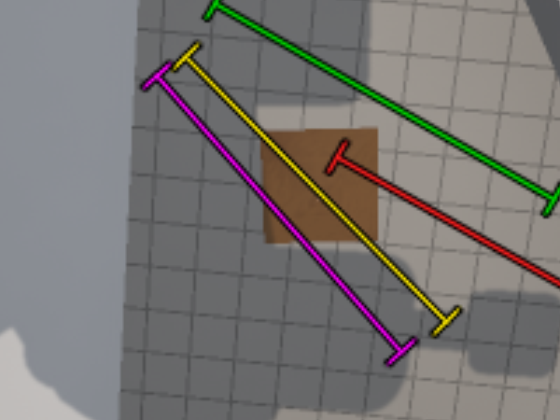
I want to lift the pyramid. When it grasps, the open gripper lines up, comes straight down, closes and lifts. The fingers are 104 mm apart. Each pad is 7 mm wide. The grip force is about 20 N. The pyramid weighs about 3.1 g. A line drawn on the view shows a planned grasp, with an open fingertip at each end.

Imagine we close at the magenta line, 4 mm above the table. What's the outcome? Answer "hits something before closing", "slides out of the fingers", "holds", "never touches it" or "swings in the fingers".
slides out of the fingers
